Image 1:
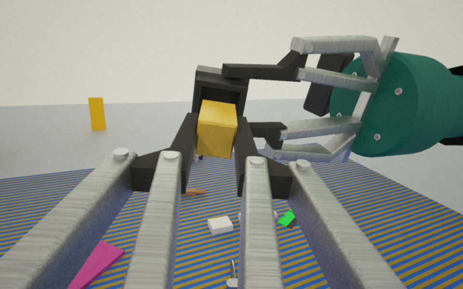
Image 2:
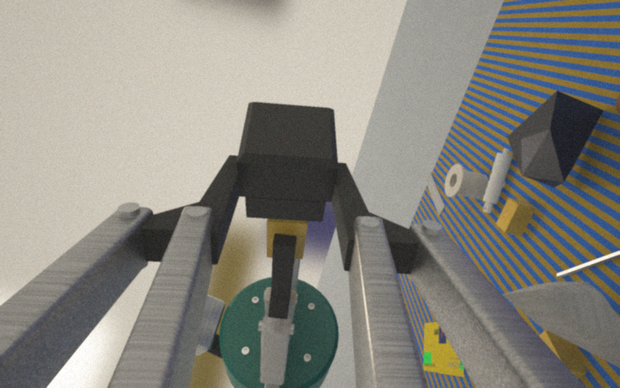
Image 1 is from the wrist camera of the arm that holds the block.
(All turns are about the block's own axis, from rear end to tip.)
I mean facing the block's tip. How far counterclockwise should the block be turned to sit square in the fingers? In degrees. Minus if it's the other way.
-4
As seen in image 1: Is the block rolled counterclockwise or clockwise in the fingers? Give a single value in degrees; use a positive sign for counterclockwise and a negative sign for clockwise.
-4
